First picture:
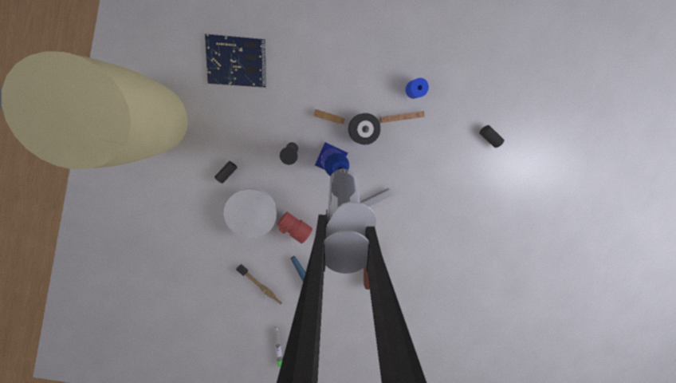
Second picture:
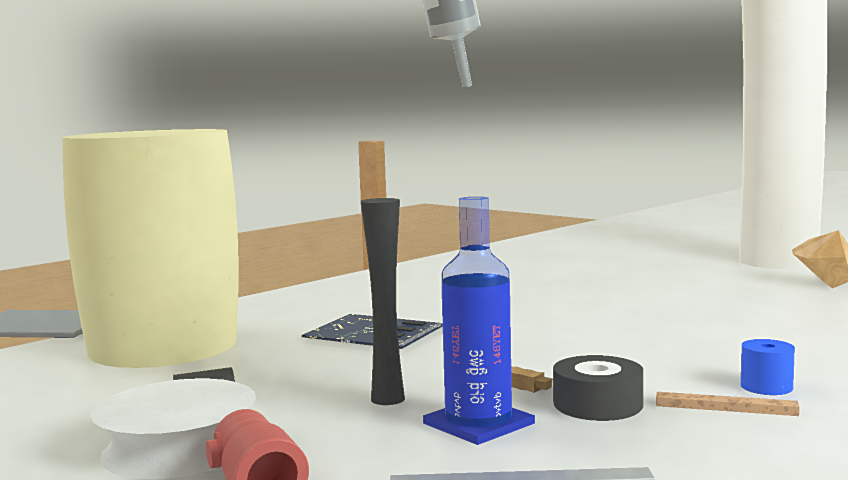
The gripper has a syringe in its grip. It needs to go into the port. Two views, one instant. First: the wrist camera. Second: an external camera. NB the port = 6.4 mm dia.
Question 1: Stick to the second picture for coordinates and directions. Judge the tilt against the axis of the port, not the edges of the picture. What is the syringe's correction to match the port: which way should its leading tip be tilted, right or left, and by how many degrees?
Left, 11 degrees

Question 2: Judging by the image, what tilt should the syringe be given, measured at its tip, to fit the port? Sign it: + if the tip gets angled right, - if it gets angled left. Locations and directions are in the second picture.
-11°

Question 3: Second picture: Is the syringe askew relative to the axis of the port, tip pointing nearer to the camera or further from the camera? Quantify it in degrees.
9 deg further

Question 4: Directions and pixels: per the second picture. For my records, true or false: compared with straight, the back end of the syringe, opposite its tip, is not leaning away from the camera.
True

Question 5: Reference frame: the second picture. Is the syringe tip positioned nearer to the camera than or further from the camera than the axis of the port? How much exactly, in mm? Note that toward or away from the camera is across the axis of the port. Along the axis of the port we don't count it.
7.9 mm further

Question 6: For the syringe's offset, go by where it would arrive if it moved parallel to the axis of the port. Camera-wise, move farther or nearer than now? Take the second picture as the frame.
Nearer

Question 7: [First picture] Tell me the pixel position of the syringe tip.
(342, 170)

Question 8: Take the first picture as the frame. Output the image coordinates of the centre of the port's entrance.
(340, 170)

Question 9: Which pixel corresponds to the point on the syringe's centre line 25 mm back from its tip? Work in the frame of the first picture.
(343, 182)

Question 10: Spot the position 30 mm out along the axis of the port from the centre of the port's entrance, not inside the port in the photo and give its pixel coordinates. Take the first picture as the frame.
(344, 174)

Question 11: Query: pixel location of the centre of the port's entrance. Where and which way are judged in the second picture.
(473, 198)

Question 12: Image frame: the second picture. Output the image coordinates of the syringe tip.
(467, 86)

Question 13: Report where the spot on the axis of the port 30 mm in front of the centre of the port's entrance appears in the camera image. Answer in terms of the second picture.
(472, 126)

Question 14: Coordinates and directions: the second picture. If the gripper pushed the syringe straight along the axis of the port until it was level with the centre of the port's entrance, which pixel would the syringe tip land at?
(469, 196)

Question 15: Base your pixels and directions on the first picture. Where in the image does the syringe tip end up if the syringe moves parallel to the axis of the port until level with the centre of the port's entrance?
(336, 163)

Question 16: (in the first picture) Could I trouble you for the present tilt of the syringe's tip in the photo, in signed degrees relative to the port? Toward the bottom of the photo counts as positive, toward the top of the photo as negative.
-12°

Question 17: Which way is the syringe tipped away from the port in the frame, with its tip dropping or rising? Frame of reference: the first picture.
rising

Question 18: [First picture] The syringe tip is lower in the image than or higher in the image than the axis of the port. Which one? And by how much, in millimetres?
6.7 mm higher

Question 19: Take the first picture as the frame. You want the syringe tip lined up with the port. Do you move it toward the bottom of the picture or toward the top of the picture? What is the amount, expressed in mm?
6.7 mm down
